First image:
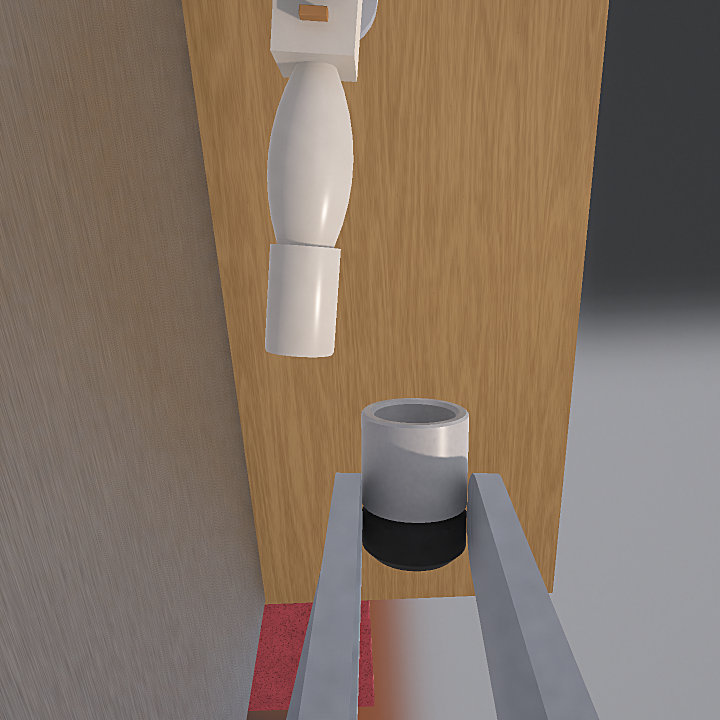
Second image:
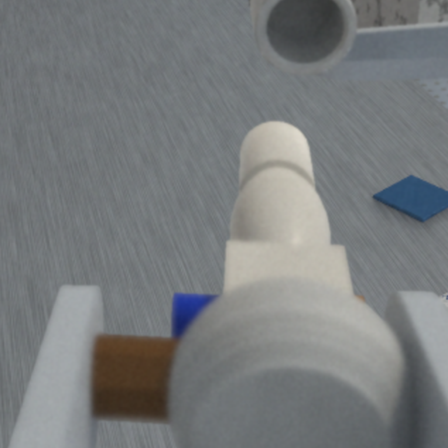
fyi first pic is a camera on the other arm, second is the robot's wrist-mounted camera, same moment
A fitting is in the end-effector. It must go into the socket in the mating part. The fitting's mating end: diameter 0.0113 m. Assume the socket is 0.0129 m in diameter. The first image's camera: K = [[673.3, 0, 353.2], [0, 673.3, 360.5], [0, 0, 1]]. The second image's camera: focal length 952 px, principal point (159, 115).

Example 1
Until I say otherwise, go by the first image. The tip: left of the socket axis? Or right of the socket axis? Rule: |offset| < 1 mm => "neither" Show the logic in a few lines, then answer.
Tip at (299, 352), socket at (414, 410)
Gap along the axis ≈ 8.5 mm
Pushed straight in, it lands at (300, 402)
Its miss has a component of 114.1 px left
Scale that way ≈ 6.16 px/mm
Offset = 114.1 / 6.16 = 18.5 mm
Answer: Left
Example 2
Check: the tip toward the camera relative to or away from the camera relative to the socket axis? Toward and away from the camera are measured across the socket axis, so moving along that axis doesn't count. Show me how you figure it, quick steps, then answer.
The first image: tip at (299, 352), socket at (414, 410)
The second image: tip at (274, 152), socket at (305, 28)
Let g be the gap along the axis, d the offset away from the first image's camera, and s the offset to the right in the first image
s ≈ -18.5 mm
In the first image it looks 9.2 mm out along the axis: 0.96 g + 0.26 d + 0.02 s = 9.2
In the second image it looks -11.0 mm across the axis (right is positive): -0.95 d + 0.31 s = -11.0
Solving: g = 8.5 mm, d = 5.5 mm
Answer: Away
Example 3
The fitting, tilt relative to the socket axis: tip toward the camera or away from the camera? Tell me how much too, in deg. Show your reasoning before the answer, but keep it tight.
If it were straight, the fitting would be seen about 80° from end-on
It's seen about 82° from end-on
Its rear end leans 82 - 80 = 2° away from the camera, so its tip points toward the camera
Answer: 2° toward
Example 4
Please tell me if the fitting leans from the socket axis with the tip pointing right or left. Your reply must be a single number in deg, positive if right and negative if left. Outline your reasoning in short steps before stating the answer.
Tip at (299, 352)
50 mm back along its center line: (318, 30)
If it were straight, that would be at (291, 24)
The difference has a component of 26.0 px right
At about 6.58 px/mm, that's 26.0 / 6.58 = 4.0 mm
Its rear end leans asin(4.0 / 50) = 5° that way, so its tip points left
Answer: -5
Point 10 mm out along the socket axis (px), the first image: (415, 348)
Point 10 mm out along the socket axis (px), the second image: (312, 49)
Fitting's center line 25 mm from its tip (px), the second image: (278, 218)
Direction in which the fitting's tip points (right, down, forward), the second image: [0.09, -0.33, 0.94]
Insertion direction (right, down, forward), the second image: [0.04, -0.41, 0.91]
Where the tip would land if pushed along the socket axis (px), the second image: (271, 130)
